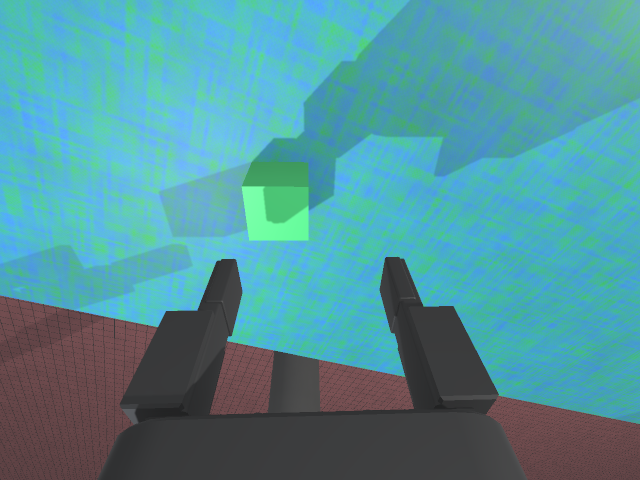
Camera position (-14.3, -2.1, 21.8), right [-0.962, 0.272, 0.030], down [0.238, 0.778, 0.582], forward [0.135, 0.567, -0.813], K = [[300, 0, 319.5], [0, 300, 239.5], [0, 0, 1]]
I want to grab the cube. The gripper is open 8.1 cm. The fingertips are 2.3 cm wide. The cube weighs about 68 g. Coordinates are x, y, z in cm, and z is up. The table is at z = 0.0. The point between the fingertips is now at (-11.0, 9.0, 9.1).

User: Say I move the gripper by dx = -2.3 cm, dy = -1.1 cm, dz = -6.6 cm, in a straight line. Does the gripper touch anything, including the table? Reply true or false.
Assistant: true

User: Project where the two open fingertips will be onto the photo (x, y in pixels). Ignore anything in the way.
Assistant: (280, 195) and (392, 194)

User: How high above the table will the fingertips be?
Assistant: 2.4 cm
